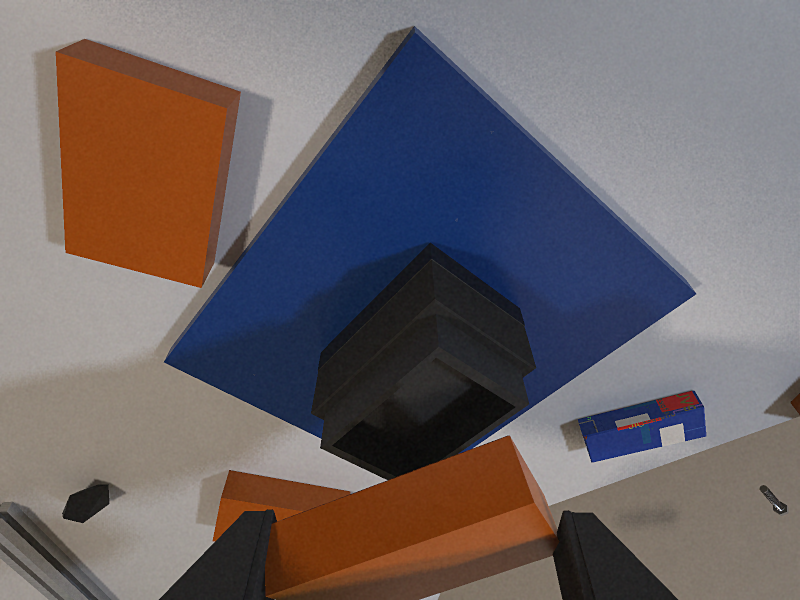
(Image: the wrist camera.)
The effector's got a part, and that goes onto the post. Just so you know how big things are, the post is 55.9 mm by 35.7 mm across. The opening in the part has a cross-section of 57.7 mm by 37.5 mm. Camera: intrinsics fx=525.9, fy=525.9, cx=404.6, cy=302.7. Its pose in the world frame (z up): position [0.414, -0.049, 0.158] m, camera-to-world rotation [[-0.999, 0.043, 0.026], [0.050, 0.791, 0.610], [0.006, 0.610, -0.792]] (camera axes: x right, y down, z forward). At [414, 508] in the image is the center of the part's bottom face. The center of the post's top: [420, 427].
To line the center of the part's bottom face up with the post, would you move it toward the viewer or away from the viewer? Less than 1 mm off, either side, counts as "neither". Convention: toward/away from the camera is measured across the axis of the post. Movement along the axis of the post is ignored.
away
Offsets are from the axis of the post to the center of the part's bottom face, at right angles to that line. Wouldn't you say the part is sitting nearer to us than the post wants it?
Yes
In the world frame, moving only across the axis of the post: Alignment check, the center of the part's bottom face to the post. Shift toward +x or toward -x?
-x
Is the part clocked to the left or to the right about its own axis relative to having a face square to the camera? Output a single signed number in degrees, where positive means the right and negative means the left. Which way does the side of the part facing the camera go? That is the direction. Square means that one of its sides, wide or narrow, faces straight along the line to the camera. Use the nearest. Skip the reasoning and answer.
-17
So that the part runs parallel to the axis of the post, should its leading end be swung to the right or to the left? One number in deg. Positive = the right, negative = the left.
+11
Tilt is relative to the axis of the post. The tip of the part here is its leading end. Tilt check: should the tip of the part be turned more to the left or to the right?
right
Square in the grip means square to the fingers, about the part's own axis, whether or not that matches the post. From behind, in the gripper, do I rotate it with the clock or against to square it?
with
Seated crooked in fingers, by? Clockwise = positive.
-21°
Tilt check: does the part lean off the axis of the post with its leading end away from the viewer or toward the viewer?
toward
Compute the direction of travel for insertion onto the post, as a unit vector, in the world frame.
[0.00, 0.00, -1.00]
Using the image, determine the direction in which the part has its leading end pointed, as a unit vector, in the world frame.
[0.18, -0.17, -0.97]
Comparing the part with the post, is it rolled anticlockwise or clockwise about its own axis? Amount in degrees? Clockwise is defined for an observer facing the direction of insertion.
clockwise, 27°
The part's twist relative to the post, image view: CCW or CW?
CW
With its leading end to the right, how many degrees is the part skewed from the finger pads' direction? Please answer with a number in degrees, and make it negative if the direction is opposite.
-12
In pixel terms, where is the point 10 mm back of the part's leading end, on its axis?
[423, 548]
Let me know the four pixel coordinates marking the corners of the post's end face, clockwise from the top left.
[320, 448], [438, 346], [529, 404], [406, 489]
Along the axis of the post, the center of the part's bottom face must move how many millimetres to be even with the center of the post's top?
28.2 mm
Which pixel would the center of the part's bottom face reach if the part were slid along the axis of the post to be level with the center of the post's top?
[412, 422]
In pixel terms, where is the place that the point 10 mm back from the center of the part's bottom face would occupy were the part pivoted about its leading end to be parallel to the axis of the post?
[415, 546]
